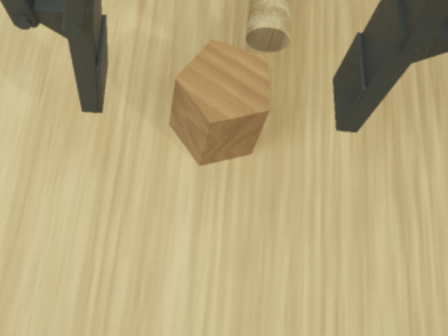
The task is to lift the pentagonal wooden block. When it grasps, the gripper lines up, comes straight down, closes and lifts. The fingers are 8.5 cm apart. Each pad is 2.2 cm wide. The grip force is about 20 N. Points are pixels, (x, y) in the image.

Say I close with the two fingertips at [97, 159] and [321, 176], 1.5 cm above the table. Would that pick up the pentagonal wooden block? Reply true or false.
false
